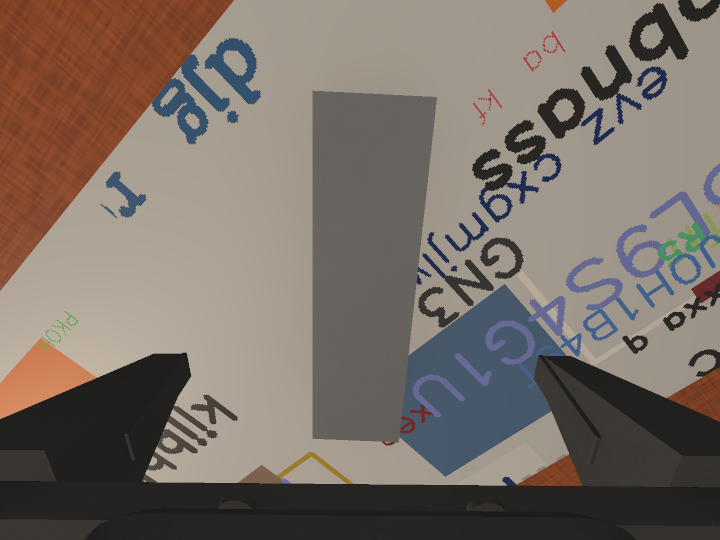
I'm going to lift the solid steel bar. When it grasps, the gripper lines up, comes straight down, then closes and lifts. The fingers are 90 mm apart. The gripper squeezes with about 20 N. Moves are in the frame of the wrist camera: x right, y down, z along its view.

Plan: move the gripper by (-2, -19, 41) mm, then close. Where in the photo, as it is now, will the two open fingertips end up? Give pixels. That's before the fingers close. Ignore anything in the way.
(232, 286) and (479, 287)

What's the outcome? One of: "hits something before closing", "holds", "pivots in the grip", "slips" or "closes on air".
holds
